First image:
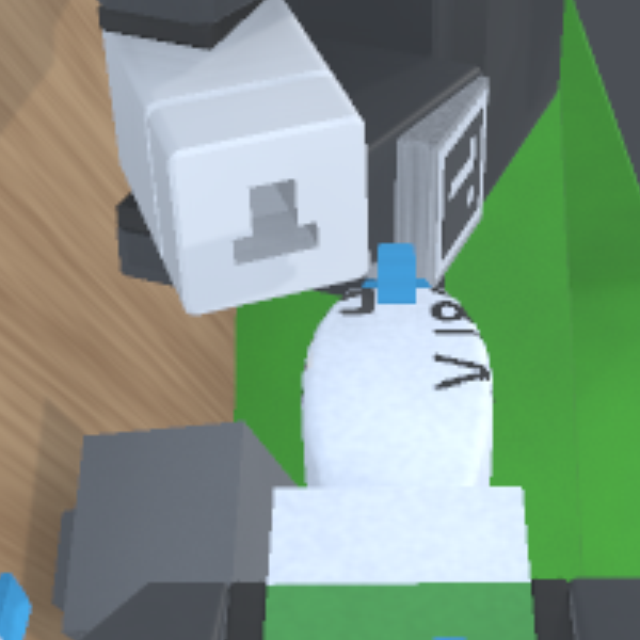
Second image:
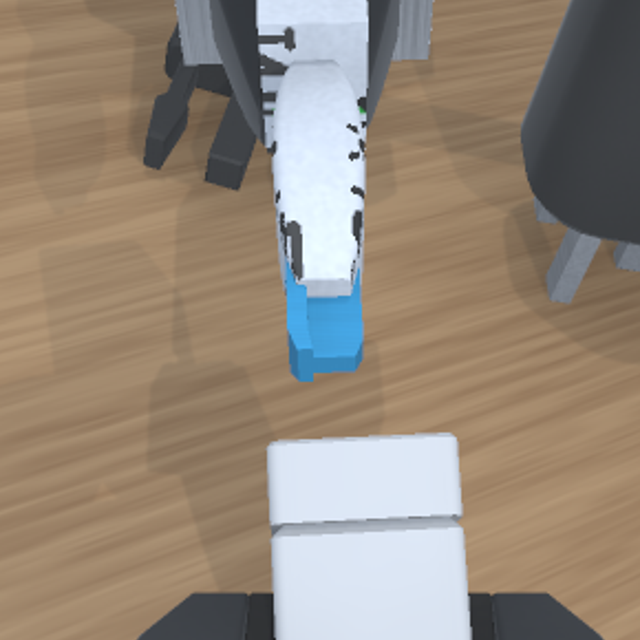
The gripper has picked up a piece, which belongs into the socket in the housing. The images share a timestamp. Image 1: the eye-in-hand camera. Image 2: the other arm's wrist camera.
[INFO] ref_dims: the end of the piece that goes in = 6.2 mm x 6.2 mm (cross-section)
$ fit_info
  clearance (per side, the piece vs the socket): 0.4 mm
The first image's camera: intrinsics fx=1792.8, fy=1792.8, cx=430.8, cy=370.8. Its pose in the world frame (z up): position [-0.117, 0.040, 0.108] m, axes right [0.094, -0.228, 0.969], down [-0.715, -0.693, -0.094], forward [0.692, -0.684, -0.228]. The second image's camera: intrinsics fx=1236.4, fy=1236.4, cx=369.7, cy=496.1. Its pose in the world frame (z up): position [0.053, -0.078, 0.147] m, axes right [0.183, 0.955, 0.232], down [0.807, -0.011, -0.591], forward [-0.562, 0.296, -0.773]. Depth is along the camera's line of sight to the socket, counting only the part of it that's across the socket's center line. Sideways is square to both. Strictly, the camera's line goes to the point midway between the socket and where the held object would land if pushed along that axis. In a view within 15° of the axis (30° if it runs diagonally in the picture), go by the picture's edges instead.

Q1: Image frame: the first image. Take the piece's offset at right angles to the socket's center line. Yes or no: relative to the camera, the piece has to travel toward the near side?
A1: Yes
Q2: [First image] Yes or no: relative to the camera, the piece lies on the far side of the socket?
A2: Yes
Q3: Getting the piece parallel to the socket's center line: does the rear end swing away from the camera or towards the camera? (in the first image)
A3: away
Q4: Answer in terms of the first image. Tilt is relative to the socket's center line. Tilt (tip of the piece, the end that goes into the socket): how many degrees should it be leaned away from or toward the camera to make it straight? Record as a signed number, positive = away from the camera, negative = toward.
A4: -8.7°
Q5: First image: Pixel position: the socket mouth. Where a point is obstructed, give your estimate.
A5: [274, 220]
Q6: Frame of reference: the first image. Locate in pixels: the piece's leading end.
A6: [396, 267]
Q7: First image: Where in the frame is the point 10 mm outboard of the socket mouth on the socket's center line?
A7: [313, 291]
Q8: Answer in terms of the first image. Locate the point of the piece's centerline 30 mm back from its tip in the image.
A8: [398, 530]
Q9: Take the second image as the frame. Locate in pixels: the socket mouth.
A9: [358, 454]
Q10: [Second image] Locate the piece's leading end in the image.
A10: [326, 365]
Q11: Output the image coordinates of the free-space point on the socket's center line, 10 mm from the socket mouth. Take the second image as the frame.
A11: [352, 344]
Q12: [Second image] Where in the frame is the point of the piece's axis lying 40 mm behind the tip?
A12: [311, 25]
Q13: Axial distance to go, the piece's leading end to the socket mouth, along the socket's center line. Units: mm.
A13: 6 mm
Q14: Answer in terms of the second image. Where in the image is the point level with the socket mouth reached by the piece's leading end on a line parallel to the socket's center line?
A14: [330, 436]
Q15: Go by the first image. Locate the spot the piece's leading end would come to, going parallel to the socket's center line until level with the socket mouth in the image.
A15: [371, 226]
